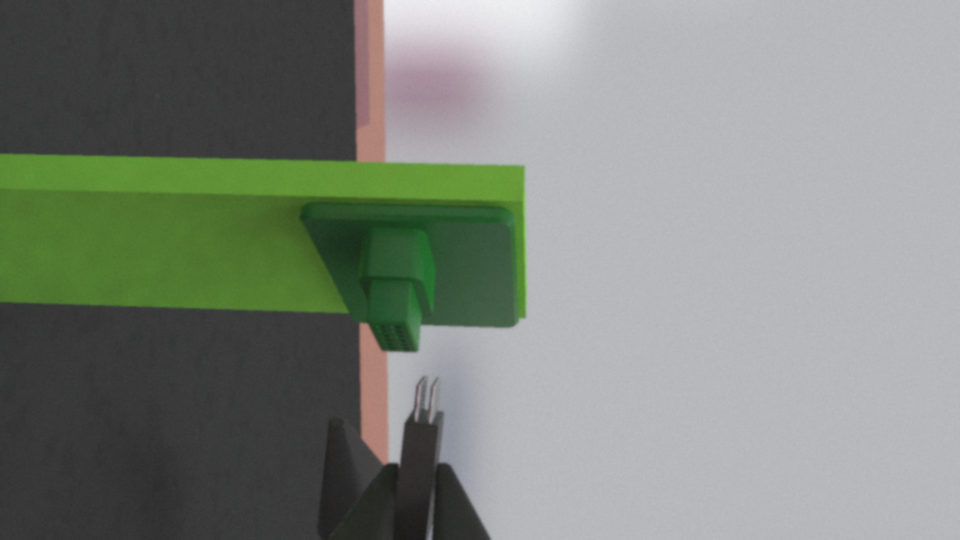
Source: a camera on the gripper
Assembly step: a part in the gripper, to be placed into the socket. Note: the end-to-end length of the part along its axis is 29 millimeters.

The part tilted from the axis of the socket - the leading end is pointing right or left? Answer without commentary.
Right
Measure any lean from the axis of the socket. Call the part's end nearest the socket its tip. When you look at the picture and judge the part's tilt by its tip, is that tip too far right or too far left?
The tip is too far right.
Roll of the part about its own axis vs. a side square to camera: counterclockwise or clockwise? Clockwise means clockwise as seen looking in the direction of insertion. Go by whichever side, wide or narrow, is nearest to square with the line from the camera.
Counterclockwise
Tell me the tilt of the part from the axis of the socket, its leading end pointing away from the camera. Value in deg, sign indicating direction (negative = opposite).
-22
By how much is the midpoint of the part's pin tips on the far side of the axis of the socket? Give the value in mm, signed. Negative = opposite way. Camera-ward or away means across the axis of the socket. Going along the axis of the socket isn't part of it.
10.3
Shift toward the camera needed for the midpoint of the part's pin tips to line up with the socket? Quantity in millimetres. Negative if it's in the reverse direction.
10.3
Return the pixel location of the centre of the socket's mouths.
x=393, y=338
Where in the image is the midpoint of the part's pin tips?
x=429, y=380
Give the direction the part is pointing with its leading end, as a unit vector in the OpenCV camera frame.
[0.11, -0.99, -0.01]
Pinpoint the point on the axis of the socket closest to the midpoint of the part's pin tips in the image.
x=391, y=362
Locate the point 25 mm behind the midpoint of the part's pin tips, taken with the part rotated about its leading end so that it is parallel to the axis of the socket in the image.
x=419, y=520
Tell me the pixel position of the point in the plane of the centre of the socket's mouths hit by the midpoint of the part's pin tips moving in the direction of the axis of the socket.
x=431, y=357
